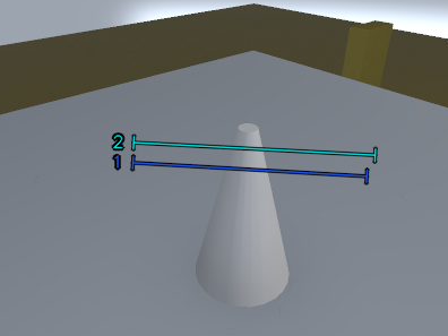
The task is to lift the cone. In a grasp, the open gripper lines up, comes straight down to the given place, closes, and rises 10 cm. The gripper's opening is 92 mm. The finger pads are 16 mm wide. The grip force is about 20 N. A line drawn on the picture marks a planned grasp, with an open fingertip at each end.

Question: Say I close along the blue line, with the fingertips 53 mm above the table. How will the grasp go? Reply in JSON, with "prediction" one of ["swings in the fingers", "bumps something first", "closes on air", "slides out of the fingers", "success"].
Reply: {"prediction": "success"}
